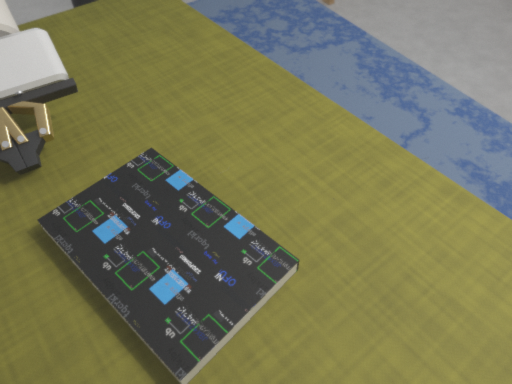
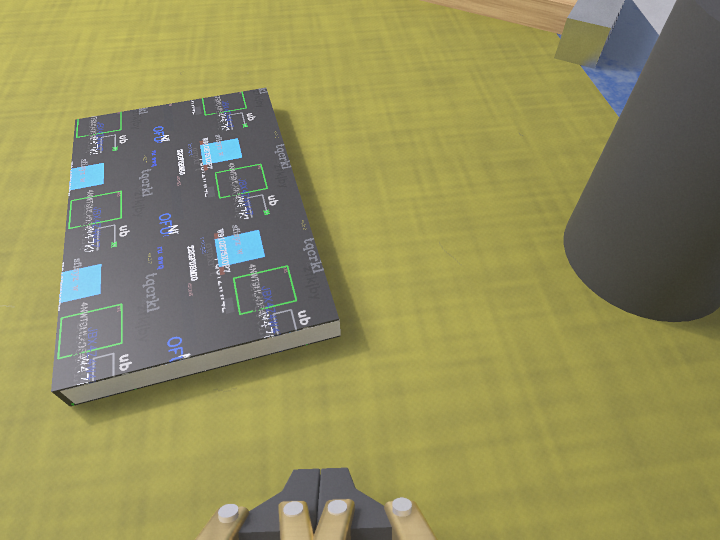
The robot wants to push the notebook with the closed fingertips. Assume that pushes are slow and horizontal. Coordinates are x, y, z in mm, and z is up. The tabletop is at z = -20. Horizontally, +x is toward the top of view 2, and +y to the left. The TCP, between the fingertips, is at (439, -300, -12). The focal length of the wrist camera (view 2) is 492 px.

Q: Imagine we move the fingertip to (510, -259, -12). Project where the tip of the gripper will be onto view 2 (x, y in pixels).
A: (218, 283)

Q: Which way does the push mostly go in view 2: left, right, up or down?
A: up

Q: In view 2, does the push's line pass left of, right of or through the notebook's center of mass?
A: Through it

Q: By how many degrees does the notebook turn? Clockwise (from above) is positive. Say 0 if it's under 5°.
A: 0
